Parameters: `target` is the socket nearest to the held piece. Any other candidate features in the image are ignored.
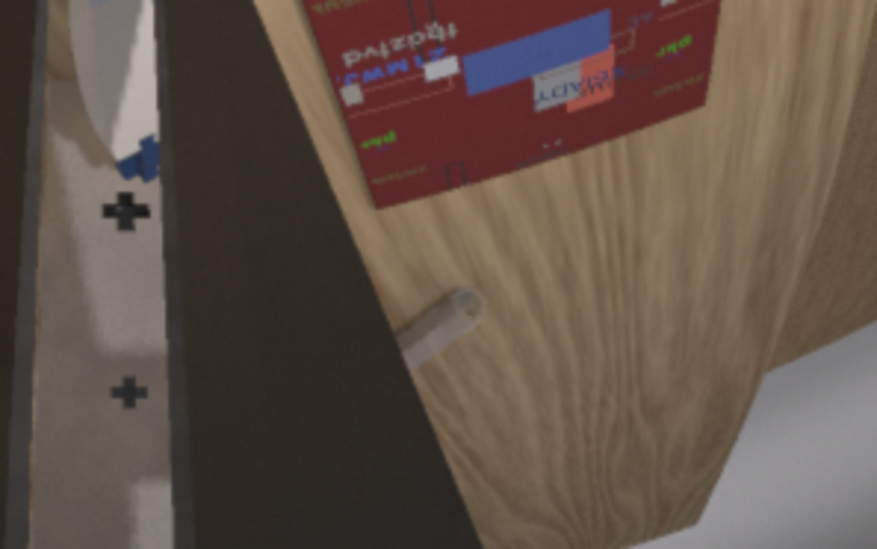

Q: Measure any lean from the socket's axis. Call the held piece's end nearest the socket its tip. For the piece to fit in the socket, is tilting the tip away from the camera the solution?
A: Yes
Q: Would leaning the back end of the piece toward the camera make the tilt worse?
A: No
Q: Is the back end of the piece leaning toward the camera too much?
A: No
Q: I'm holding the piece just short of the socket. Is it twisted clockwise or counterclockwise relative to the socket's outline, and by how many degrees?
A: Counterclockwise, 28 degrees.
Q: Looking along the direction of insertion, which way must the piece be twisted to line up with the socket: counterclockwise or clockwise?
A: clockwise
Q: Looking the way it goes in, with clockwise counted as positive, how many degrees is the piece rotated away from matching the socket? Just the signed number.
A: -28
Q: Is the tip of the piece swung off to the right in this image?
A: Yes.
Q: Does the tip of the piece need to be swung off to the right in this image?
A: No.
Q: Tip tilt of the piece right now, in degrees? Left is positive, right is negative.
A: -6°
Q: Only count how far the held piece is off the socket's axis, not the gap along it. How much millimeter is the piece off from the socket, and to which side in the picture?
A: 2 mm to the right
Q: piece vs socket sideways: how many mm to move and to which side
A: 2 mm, left
